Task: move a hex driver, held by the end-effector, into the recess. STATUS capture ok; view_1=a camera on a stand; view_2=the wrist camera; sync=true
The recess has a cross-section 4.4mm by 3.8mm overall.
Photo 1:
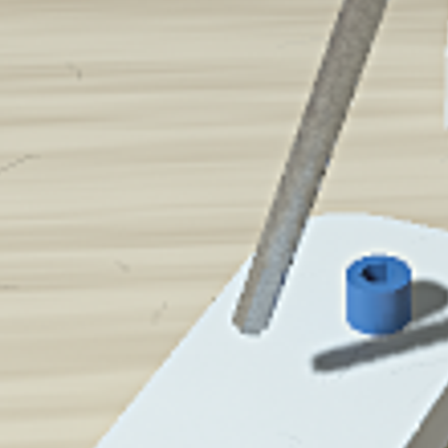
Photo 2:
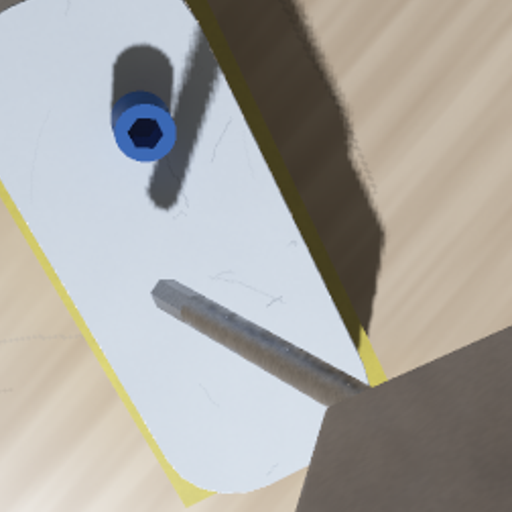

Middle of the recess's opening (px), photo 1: (378,273)
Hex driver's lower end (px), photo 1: (249,325)
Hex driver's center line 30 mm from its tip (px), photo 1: (326,110)
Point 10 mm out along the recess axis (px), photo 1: (378,198)
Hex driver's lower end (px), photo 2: (164,293)
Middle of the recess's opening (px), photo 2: (145,133)
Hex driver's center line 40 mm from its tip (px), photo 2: (311,376)
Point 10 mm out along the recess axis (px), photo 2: (154,158)
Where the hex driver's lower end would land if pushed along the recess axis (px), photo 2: (161,282)
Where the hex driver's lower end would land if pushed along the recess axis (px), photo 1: (250,351)

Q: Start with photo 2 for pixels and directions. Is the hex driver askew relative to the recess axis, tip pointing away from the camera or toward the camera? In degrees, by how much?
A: Away, 4°

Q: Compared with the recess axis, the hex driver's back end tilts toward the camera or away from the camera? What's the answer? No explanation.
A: Toward

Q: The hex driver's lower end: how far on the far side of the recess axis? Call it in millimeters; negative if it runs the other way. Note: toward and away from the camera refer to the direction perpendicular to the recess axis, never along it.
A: 19.7

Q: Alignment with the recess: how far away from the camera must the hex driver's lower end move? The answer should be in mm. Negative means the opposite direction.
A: -19.7

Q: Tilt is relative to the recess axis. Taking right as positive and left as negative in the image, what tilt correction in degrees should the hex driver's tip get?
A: 18°
